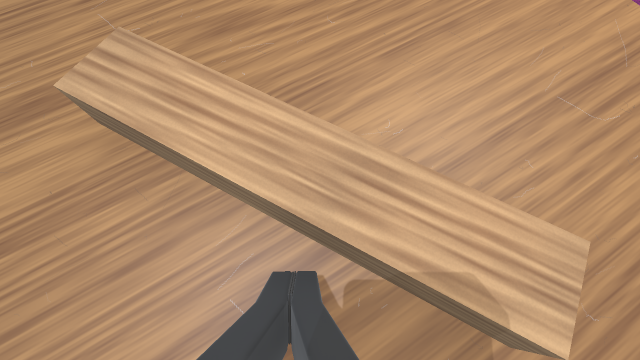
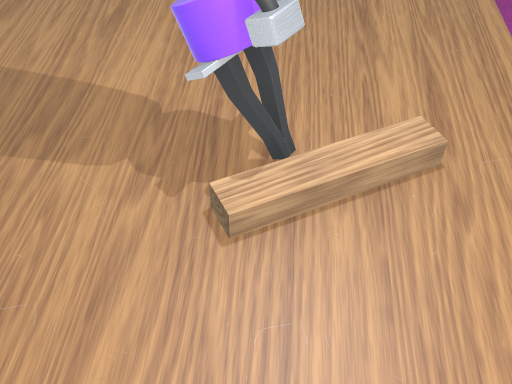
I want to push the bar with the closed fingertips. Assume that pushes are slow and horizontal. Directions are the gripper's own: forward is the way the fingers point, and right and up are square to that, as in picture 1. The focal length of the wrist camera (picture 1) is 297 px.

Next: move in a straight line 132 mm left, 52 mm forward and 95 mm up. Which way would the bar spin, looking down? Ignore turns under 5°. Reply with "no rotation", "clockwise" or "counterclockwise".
no rotation

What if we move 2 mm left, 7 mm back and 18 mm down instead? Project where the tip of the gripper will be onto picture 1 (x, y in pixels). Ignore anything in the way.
(289, 347)

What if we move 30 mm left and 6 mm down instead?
(221, 308)

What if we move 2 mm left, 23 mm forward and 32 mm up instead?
(292, 203)

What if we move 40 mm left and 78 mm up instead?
(183, 95)
